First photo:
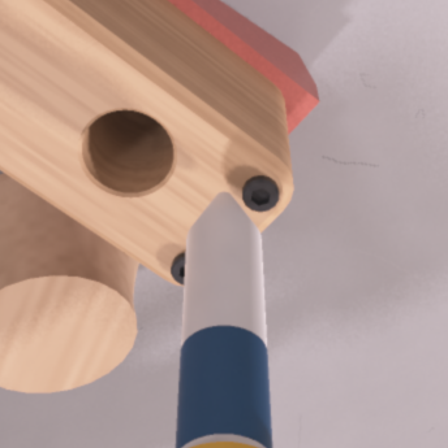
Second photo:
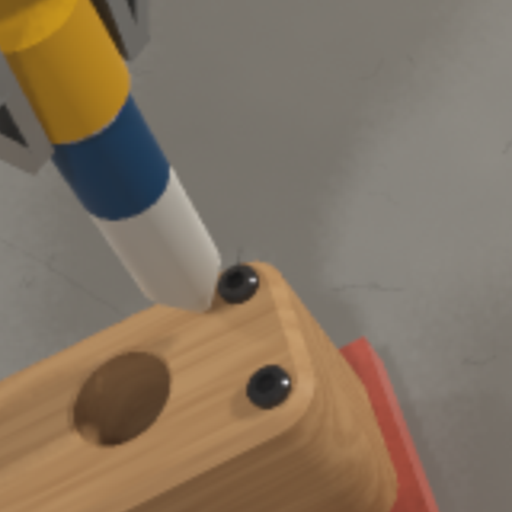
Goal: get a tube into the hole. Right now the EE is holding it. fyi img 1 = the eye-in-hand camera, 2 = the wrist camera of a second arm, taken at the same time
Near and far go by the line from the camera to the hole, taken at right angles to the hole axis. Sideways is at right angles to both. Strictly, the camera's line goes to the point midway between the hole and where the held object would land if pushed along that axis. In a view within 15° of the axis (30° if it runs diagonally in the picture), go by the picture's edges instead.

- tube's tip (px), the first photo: (223, 198)
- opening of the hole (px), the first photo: (127, 154)
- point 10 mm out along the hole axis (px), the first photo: (118, 185)
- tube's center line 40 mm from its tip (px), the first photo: (223, 424)
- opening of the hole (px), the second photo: (119, 396)
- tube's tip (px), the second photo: (201, 304)
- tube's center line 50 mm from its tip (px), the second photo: (56, 72)
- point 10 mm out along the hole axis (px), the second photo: (80, 359)
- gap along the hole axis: 3.7 mm
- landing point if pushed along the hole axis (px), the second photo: (213, 318)
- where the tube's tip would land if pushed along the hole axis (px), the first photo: (224, 186)
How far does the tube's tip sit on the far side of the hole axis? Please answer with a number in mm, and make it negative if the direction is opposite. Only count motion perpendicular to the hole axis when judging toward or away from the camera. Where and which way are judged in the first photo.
2.8
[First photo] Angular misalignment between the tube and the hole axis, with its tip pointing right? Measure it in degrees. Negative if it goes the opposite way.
-3
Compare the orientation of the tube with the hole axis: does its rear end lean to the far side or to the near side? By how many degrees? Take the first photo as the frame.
far side, 10 deg
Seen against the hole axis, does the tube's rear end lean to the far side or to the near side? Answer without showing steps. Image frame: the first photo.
far side
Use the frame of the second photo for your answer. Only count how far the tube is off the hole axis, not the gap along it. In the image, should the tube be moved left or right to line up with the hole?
Left
